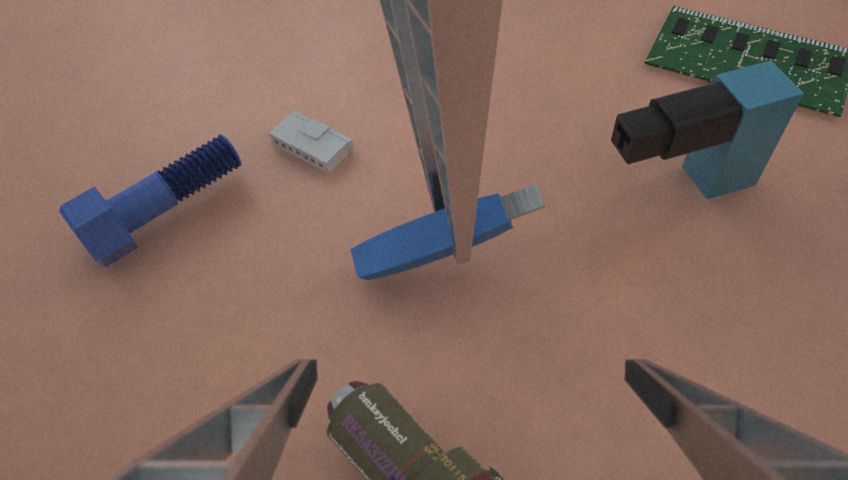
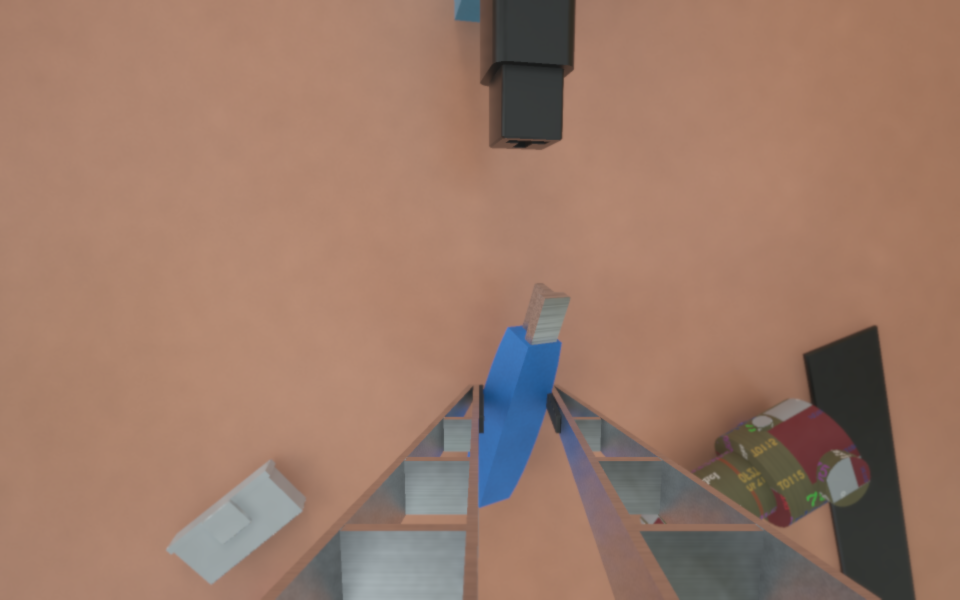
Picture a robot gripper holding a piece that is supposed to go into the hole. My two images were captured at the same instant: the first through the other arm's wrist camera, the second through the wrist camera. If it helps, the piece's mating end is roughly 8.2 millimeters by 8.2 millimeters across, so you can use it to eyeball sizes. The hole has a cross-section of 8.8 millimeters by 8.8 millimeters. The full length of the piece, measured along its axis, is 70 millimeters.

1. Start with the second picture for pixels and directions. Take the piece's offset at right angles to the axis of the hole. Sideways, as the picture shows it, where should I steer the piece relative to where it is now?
Further left
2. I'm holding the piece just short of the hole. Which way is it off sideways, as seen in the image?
Right.
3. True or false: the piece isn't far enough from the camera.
False
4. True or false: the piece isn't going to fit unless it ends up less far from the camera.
True
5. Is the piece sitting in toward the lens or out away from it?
out
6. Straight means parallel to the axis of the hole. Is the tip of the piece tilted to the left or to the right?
The tip is tilted to the right.
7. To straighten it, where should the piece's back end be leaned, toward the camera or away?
It should be leaned toward the camera.
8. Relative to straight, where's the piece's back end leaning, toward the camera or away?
It's leaning away from the camera.
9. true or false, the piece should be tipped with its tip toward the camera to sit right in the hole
false
